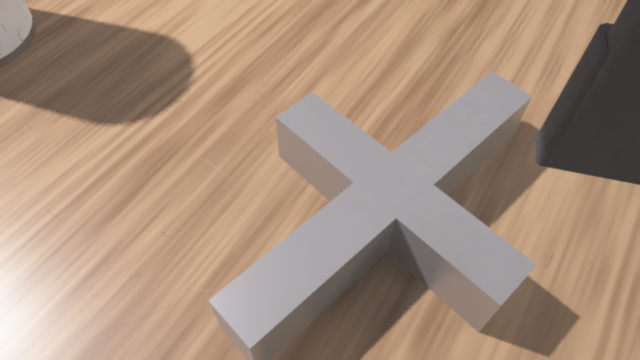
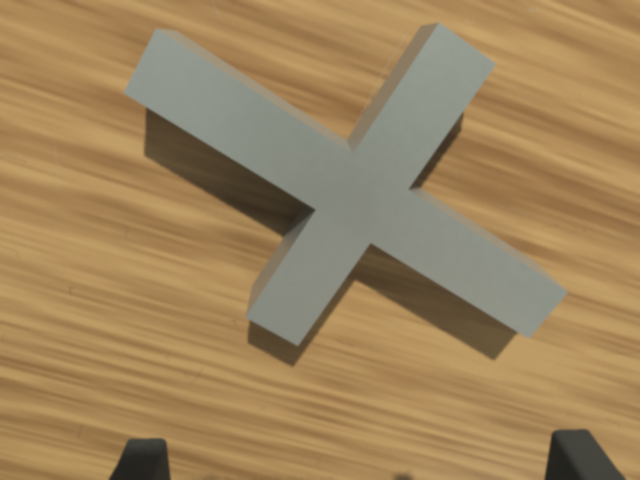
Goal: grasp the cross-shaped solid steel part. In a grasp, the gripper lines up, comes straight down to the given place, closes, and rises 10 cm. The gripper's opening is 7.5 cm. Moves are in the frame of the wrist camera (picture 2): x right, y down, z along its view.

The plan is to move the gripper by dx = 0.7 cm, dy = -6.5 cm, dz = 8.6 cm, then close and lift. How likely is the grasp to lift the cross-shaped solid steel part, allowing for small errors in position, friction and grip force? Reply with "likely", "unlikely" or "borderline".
likely
